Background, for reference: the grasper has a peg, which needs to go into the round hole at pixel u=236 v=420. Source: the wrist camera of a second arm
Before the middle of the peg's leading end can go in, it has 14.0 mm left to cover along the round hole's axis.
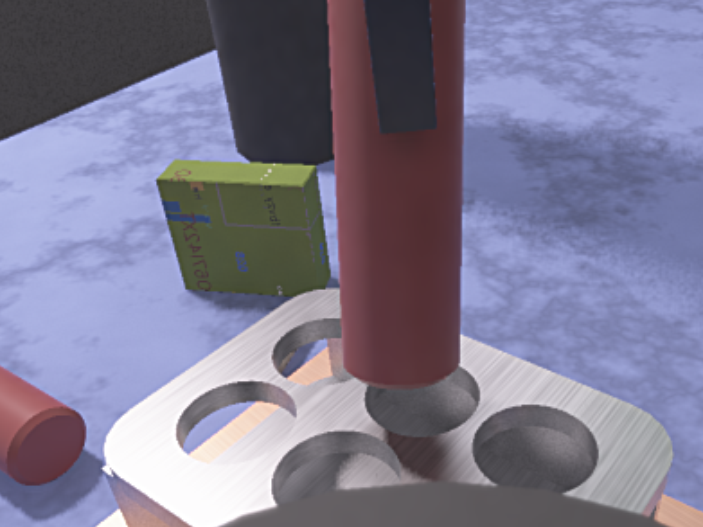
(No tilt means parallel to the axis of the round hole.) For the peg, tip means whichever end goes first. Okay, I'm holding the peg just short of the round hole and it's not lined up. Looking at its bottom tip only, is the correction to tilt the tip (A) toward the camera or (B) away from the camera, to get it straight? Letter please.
B
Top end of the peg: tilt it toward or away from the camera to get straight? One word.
toward
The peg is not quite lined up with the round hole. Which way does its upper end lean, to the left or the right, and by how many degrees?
To the right, 6°
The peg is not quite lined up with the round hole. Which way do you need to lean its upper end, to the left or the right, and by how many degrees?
To the left, 6°
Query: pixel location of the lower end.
[401, 368]
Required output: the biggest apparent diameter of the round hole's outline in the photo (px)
124 px
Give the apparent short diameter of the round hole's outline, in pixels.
79 px
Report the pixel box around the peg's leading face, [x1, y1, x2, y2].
[351, 349, 451, 389]
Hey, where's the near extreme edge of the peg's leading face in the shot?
[412, 389]
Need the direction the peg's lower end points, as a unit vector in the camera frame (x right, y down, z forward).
[-0.01, 0.94, 0.35]
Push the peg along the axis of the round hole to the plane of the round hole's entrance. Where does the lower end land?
[405, 412]
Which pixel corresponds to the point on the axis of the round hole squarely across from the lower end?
[225, 376]
